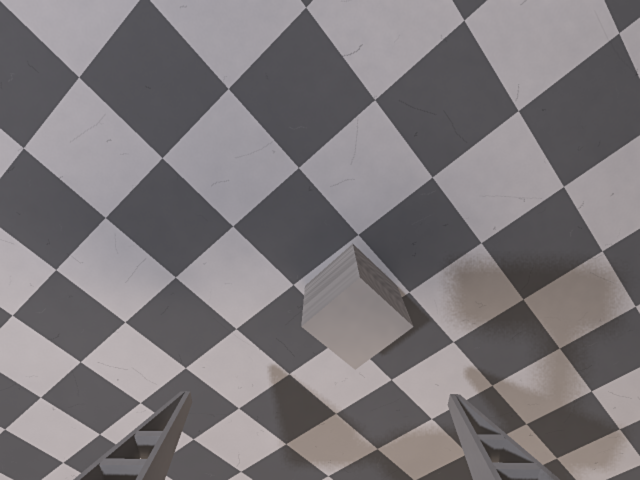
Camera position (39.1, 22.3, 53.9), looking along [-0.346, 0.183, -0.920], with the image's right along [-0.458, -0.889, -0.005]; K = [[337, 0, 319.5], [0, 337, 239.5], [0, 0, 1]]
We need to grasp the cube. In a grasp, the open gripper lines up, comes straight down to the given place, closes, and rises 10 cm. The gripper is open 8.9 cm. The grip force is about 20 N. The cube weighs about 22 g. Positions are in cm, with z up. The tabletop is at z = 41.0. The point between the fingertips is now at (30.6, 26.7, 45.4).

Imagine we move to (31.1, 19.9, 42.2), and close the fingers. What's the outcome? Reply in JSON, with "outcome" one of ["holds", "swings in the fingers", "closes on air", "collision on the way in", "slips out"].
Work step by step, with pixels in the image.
Open fingertips: (356, 262) and (584, 264)
Their height above the table: 1.2 cm
Way in: a finger hits the cube at (351, 283).
Answer: {"outcome": "collision on the way in"}

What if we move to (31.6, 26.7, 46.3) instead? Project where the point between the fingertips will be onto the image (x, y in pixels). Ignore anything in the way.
(305, 401)

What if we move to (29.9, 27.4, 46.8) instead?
(310, 457)
